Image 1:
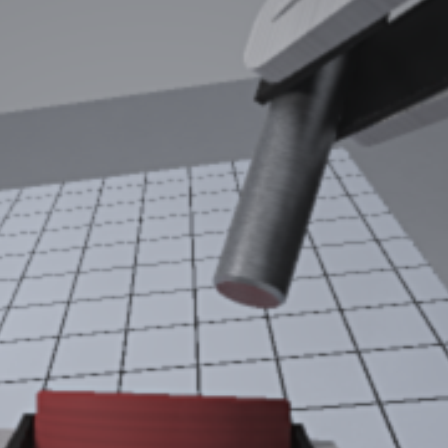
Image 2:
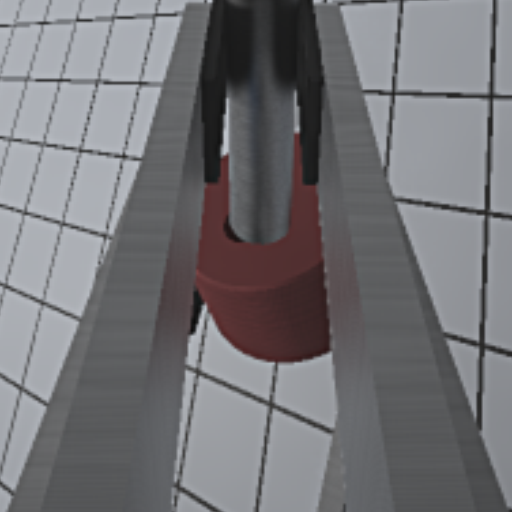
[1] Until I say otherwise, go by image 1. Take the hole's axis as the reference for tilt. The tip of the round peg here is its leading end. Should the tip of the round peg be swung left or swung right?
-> It should be swung right.

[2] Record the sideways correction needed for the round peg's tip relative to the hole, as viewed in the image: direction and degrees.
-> Right, 15°

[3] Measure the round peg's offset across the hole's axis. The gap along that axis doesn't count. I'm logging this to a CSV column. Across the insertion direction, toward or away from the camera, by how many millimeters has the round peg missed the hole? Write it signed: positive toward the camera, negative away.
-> 12.5

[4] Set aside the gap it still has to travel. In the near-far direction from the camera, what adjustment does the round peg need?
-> Move it farther from the camera.

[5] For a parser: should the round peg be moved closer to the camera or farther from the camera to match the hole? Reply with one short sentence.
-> It should be moved farther from the camera.

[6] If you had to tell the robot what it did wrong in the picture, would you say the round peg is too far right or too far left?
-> I'd say it's too far right.

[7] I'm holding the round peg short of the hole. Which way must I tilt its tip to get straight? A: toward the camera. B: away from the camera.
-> B
